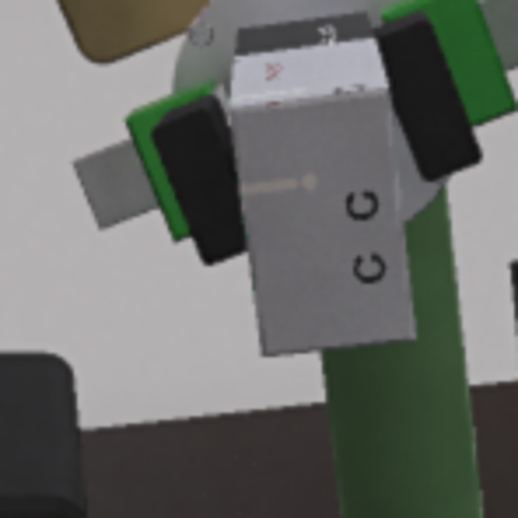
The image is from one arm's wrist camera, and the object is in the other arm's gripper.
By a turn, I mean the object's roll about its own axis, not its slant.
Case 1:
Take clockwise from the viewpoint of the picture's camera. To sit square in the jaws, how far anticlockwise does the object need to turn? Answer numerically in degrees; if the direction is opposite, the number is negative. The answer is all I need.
14.6
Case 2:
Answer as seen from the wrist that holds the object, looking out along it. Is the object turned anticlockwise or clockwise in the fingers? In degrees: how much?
Anticlockwise, 14.6°
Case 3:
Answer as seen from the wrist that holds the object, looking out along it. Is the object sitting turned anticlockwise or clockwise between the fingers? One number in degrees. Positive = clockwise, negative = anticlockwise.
-14.6
